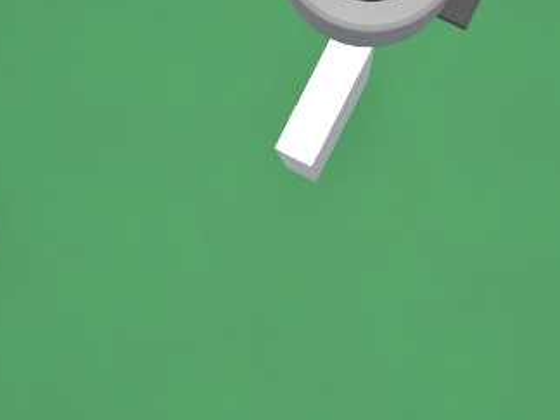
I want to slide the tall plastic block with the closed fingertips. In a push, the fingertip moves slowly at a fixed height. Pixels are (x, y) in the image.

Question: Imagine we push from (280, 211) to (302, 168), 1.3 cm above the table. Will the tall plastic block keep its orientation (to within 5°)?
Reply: Yes.
